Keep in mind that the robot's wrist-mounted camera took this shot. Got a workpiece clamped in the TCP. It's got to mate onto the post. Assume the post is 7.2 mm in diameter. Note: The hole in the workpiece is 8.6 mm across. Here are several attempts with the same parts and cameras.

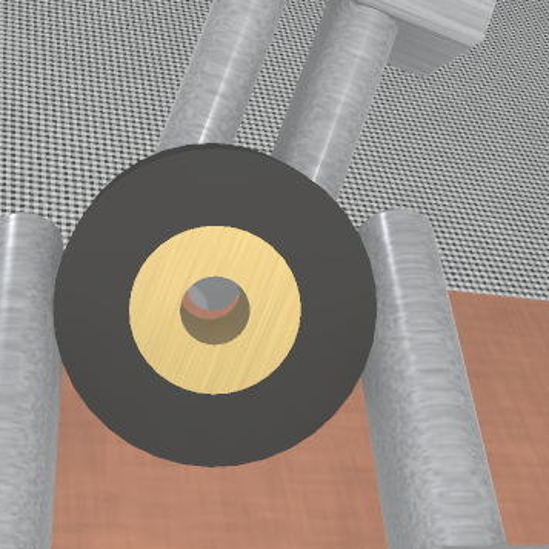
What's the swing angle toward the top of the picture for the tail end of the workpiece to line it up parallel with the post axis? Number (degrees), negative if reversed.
0

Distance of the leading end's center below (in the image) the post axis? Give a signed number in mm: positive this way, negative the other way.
0.0

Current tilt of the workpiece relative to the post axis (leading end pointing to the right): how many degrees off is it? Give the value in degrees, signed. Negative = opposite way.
0

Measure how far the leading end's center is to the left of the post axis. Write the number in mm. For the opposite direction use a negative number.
0.6
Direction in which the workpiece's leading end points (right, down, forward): [0.00, -0.11, 0.99]

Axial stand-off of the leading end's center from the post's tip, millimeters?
Can't tell exactly from nearly end-on: probably 0 to 8 mm. A look from the side would settle it.

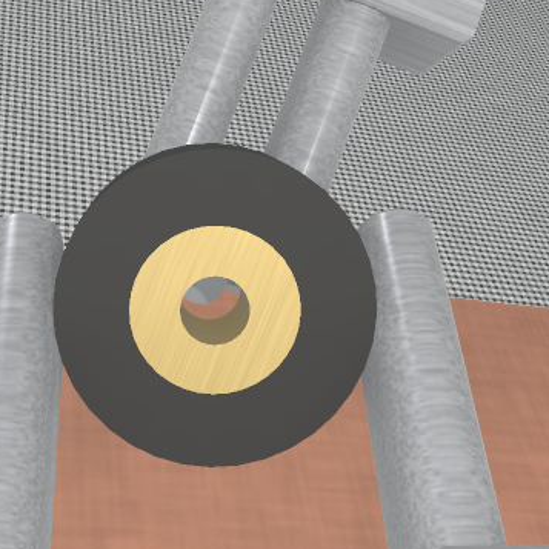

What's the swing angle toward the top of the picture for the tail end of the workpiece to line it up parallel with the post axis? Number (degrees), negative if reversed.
1

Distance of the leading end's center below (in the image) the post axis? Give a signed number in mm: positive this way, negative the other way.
0.8

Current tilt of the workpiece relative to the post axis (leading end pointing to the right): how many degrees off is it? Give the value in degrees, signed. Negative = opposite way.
-2

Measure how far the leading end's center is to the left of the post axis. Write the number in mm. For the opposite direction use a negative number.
-1.0
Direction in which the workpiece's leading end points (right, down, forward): [0.00, -0.11, 0.99]

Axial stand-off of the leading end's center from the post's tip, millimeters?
Can't tell exactly from nearly end-on: probably 0 to 9 mm. A look from the side would settle it.

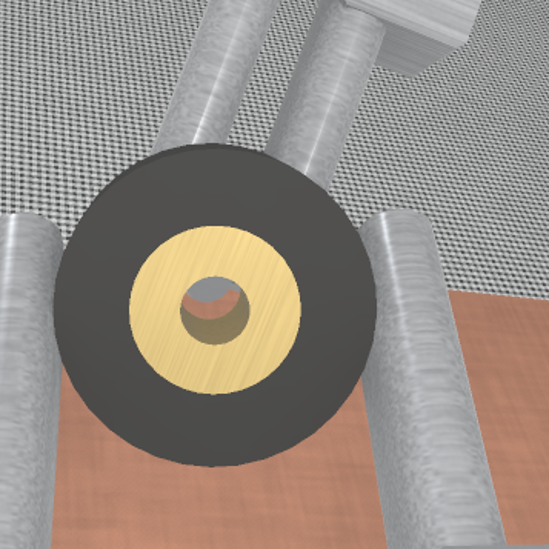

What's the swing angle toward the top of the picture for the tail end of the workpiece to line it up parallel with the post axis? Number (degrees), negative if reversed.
0

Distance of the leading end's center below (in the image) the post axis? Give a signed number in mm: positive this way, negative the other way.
0.0

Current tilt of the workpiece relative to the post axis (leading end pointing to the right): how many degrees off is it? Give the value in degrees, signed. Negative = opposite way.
0

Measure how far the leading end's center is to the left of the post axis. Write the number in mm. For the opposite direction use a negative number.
0.0
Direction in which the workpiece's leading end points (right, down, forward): [0.00, -0.11, 0.99]

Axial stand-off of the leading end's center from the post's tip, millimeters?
Can't tell exactly from nearly end-on: probably 0 to 14 mm. A look from the side would settle it.

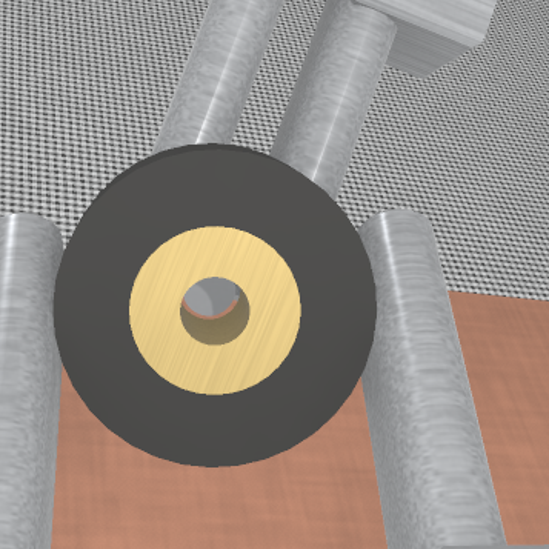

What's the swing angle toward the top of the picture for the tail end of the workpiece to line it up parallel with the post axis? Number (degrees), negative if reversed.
0

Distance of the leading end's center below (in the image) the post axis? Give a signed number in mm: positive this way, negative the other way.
-0.2

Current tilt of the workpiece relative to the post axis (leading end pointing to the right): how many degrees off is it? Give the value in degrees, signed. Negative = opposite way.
0

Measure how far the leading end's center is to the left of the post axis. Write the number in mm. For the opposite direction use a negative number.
0.0
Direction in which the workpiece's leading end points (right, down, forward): [0.00, -0.11, 0.99]

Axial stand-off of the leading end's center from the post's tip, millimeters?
Can't tell exactly from nearly end-on: probably 0 to 6 mm. A look from the side would settle it.

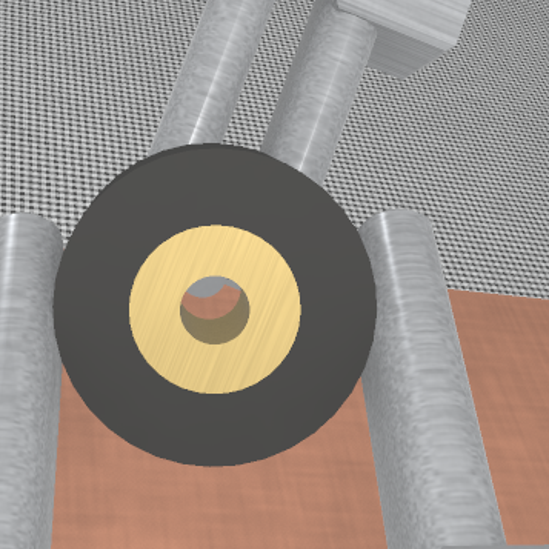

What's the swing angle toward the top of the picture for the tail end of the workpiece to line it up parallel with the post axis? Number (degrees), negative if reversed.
0

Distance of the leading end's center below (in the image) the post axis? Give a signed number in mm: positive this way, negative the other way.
-0.3

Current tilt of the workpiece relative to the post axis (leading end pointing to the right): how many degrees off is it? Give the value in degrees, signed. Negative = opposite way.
0

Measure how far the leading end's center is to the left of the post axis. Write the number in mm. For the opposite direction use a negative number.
-0.3
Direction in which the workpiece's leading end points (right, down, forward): [0.00, -0.10, 0.99]

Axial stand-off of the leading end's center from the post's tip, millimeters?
Can't tell exactly from nearly end-on: probably 2 to 18 mm. A look from the side would settle it.

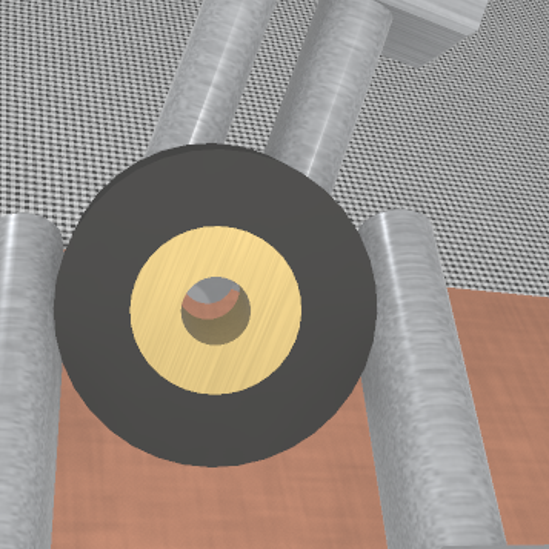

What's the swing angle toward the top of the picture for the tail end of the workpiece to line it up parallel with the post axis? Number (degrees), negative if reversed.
0

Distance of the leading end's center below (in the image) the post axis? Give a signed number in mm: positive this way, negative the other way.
1.3

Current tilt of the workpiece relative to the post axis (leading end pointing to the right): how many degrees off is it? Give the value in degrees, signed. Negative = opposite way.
-1

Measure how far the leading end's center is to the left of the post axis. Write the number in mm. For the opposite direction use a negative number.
0.0
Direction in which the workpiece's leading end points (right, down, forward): [-0.02, -0.11, 0.99]

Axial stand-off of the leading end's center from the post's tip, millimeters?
Can't tell exactly from nearly end-on: probably 0 to 7 mm. A look from the side would settle it.

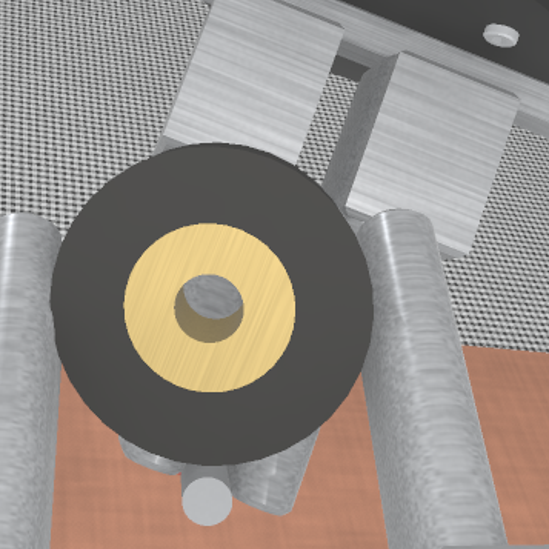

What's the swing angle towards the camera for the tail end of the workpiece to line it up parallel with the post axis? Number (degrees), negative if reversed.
-2

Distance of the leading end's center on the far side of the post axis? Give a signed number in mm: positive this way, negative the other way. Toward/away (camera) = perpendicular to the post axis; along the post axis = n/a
-31.2

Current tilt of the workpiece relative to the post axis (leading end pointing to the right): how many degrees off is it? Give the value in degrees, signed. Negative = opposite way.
6

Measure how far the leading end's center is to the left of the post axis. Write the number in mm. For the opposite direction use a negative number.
-6.1
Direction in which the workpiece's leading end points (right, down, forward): [0.11, -0.09, 0.99]
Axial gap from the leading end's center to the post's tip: 3.8 mm

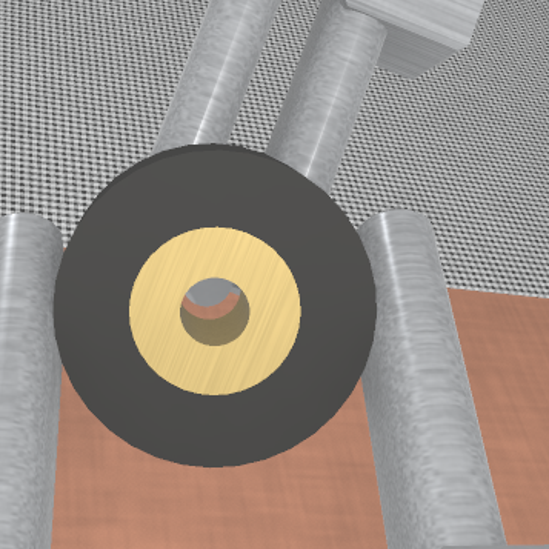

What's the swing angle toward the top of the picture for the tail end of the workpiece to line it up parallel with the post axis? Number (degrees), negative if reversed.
0

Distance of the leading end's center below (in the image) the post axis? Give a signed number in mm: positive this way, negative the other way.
-0.4

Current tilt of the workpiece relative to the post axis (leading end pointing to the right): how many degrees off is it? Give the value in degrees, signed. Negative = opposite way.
0

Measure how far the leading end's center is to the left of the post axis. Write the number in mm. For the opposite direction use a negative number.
0.0
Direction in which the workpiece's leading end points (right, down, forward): [0.00, -0.12, 0.99]

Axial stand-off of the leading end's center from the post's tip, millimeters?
Can't tell exactly from nearly end-on: probably 0 to 13 mm. A look from the side would settle it.
